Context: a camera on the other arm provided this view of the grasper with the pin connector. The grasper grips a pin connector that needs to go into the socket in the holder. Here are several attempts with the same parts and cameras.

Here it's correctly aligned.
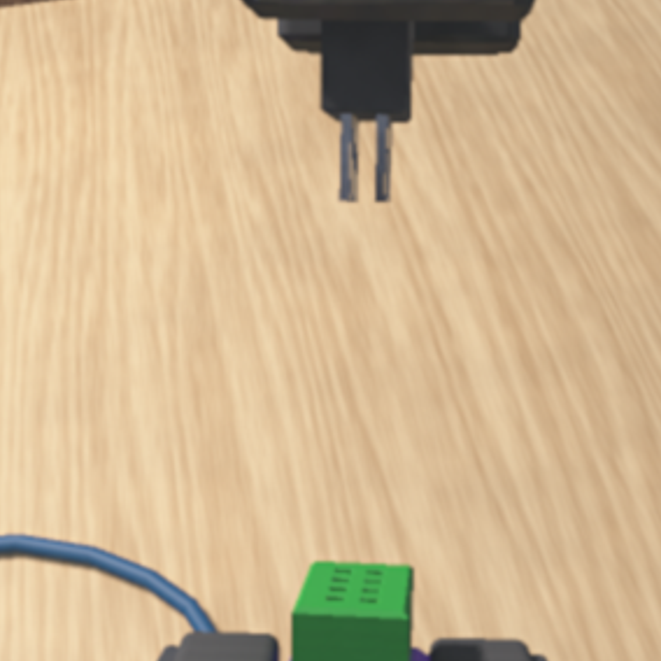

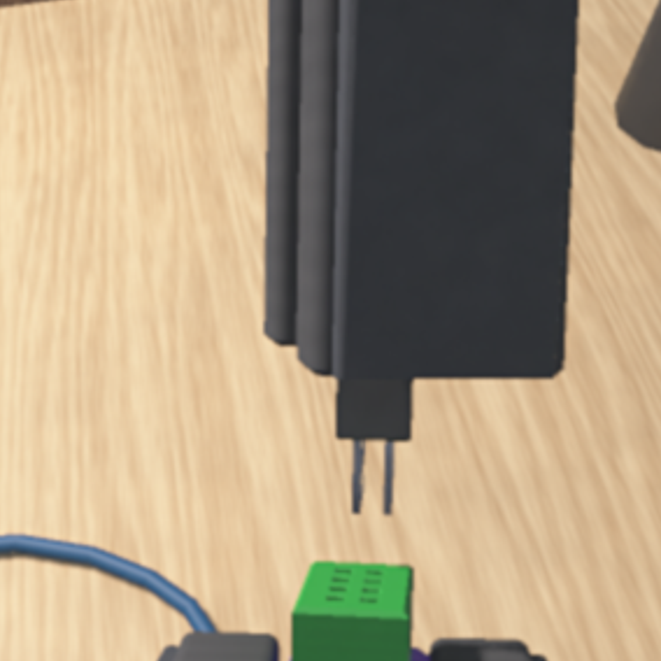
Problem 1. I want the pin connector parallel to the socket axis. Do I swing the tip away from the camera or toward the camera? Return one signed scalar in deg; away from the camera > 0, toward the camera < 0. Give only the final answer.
-0.1

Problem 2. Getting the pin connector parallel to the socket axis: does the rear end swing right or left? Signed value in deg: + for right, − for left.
-0.1

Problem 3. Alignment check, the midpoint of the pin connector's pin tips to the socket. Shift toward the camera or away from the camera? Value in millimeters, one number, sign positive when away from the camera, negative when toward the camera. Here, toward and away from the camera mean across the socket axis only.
-9.0

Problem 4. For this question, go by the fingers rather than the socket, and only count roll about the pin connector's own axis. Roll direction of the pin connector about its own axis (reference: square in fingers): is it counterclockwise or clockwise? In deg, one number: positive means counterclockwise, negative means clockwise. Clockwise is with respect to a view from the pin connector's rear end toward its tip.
-13.3
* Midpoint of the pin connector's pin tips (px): x=373, y=503

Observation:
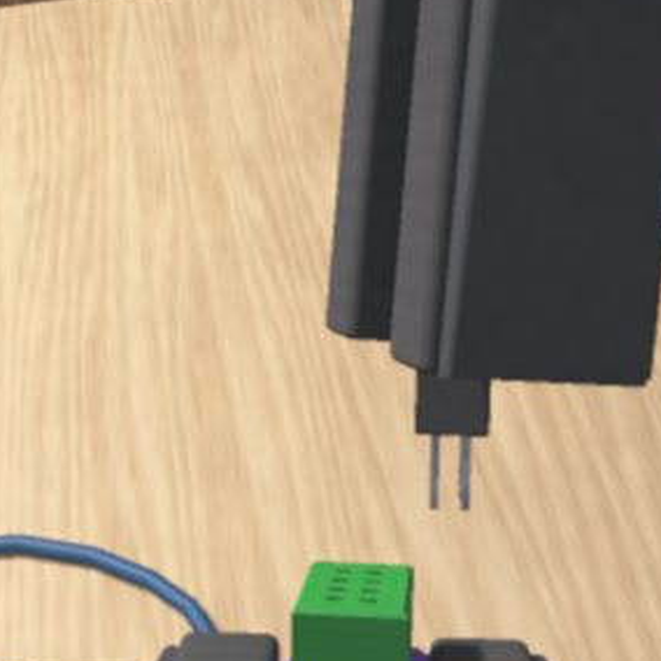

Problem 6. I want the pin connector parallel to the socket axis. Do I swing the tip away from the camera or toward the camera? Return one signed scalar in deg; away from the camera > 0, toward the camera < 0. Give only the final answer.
2.7

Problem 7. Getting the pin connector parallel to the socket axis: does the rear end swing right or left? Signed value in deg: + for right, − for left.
0.0

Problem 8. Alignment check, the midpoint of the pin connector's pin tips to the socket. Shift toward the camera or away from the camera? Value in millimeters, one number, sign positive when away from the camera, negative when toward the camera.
-11.2

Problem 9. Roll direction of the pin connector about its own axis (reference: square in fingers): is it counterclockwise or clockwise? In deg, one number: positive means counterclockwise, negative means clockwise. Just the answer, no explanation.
-18.8
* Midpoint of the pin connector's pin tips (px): x=448, y=501

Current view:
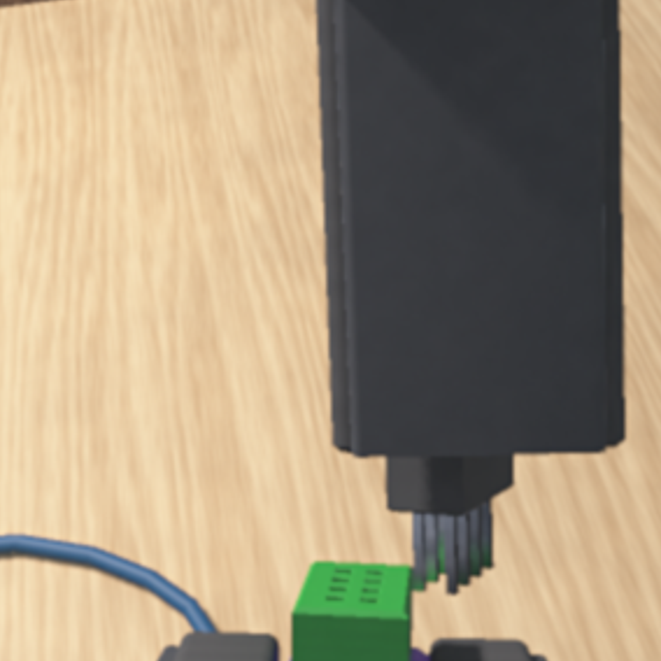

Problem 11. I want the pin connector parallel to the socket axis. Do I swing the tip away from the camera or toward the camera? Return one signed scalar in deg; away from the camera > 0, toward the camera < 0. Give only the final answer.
0.4

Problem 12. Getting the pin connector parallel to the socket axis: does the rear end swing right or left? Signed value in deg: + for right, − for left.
3.3

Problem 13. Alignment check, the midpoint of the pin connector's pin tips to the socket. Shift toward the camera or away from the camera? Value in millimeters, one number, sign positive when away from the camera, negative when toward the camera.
0.4

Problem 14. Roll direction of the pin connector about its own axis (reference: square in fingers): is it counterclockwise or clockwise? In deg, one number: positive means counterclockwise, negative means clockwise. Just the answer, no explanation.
-21.2
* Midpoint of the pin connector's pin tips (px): x=455, y=579

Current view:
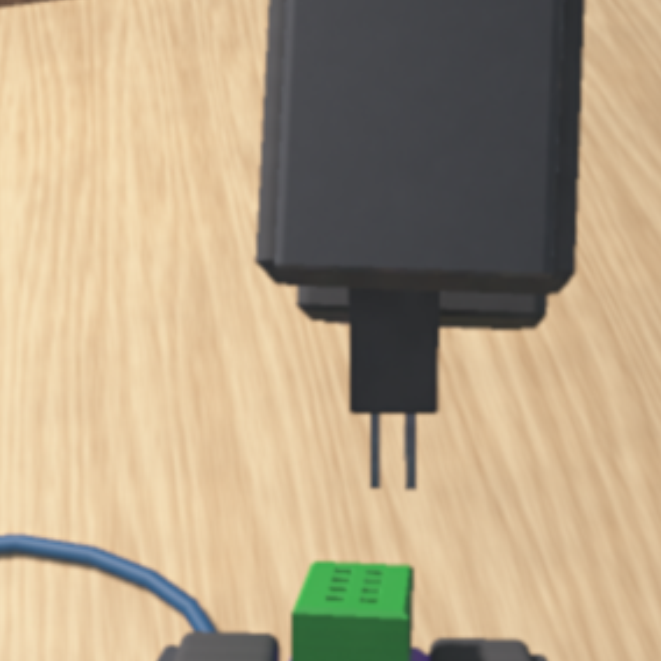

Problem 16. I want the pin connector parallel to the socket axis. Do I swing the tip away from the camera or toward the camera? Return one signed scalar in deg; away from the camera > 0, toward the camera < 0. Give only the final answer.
-12.8

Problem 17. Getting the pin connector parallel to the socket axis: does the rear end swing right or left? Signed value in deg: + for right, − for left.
1.3

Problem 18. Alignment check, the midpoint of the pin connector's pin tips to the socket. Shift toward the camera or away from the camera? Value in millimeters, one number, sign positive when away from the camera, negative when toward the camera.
3.0

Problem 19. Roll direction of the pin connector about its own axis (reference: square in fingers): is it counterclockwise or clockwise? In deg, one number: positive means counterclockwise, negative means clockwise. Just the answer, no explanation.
3.3
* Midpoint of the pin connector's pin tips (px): x=392, y=465

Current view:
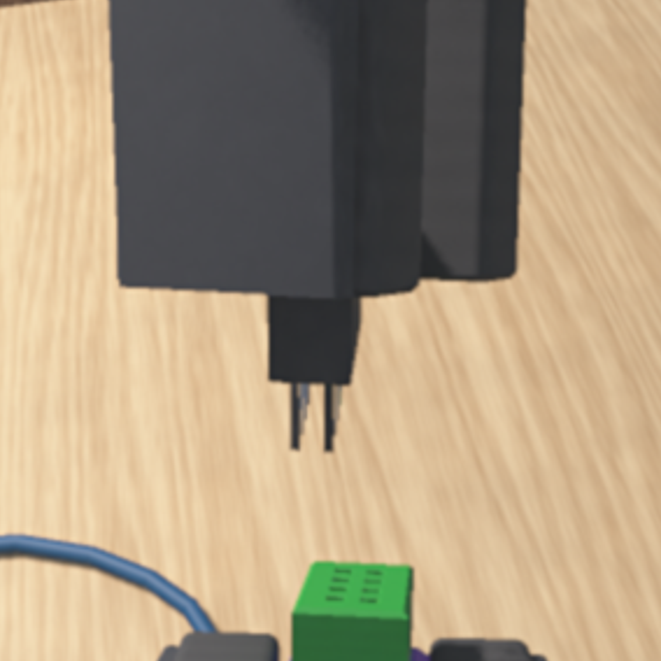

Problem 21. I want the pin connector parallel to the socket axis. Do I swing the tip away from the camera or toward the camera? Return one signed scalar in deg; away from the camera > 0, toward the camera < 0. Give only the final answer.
-18.7

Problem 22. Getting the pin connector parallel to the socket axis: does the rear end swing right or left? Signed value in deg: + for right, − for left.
0.6

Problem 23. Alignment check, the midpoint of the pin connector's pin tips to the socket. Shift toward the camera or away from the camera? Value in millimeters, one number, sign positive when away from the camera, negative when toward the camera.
-2.7

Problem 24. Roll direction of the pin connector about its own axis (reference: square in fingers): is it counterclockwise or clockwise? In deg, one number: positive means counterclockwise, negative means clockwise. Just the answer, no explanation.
21.4
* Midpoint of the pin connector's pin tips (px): x=316, y=425

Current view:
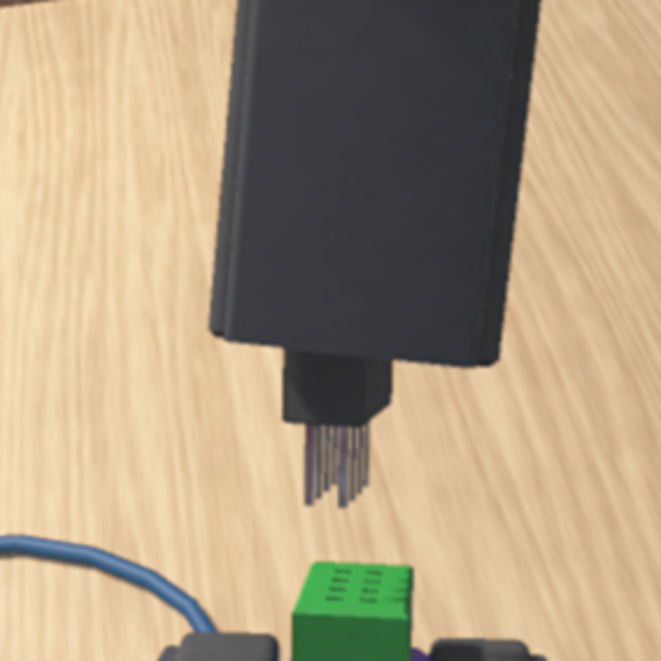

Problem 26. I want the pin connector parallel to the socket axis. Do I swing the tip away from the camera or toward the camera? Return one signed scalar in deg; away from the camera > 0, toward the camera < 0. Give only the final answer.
0.0

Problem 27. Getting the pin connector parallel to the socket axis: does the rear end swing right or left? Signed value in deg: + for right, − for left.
0.0

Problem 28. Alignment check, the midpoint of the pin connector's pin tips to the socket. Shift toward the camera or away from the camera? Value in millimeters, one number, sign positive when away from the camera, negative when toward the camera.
1.1

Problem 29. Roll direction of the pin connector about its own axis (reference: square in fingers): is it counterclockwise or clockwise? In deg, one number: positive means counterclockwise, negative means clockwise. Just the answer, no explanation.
-7.6
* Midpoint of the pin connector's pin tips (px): x=337, y=495
